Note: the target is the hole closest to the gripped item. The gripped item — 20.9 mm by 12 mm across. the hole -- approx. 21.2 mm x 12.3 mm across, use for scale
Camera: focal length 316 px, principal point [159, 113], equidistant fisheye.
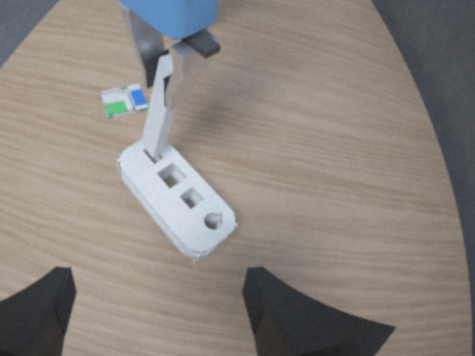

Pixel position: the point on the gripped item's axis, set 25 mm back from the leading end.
[155, 133]
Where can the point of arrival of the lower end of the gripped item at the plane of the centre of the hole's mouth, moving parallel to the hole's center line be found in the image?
[151, 153]
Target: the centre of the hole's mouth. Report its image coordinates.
[152, 154]
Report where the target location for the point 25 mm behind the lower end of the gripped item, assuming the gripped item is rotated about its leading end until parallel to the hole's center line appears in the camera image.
[152, 133]
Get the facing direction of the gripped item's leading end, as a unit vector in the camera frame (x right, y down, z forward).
[-0.17, 0.66, 0.73]
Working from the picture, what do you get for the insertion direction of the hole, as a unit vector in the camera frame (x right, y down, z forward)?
[-0.05, 0.65, 0.76]
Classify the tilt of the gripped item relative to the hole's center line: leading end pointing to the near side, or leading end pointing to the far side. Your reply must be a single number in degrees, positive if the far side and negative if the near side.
-2
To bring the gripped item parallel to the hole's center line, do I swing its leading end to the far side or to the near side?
far side
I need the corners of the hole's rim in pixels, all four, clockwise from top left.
[142, 150], [151, 144], [163, 158], [154, 164]
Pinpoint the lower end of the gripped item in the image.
[151, 148]
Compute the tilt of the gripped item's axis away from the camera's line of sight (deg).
36
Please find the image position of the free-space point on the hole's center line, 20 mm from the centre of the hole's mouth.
[153, 143]
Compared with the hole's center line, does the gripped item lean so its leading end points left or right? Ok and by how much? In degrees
7° left
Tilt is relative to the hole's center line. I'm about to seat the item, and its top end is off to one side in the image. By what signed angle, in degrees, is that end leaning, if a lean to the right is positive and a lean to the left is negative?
7°
